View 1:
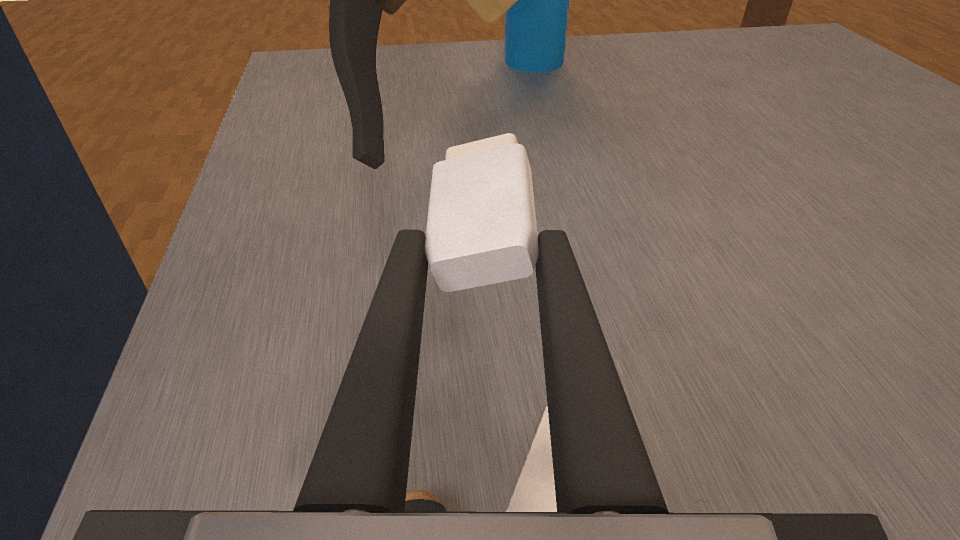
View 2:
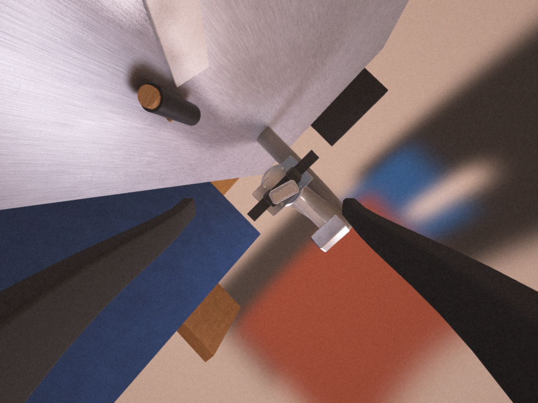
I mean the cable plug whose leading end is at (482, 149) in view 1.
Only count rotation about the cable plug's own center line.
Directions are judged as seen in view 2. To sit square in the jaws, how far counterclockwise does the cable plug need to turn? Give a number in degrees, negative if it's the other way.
+16

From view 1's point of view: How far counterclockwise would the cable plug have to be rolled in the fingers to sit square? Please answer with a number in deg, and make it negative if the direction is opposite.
-16

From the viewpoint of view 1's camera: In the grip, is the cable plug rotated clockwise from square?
no

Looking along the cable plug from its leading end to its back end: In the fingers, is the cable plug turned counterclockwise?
no
